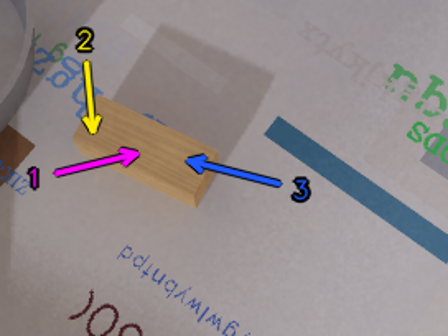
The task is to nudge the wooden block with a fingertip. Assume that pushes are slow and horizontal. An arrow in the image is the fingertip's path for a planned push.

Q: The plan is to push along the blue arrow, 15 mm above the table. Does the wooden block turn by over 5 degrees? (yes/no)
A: no

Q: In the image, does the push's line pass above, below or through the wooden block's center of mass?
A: Through it

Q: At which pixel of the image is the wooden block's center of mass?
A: [146, 151]

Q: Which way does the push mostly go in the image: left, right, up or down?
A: left

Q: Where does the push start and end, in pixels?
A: From [278, 183] to [189, 161]
